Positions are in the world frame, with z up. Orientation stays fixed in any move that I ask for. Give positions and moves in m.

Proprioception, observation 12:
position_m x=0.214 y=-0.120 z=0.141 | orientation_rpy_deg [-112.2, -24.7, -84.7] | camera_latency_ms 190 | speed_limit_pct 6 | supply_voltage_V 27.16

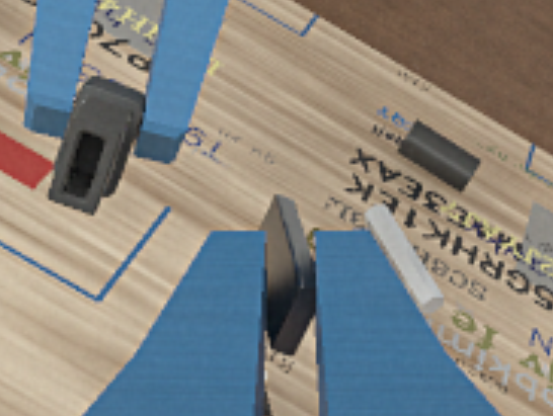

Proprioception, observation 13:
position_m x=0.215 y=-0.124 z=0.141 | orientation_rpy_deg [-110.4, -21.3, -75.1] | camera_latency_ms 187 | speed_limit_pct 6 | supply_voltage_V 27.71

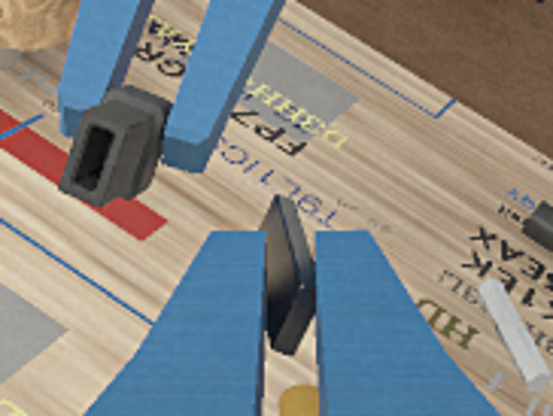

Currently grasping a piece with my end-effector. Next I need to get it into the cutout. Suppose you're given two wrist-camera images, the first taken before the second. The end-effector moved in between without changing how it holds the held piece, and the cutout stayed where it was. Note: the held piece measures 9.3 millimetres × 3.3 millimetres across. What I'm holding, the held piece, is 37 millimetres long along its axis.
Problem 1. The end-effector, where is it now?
x=0.215 y=-0.124 z=0.141
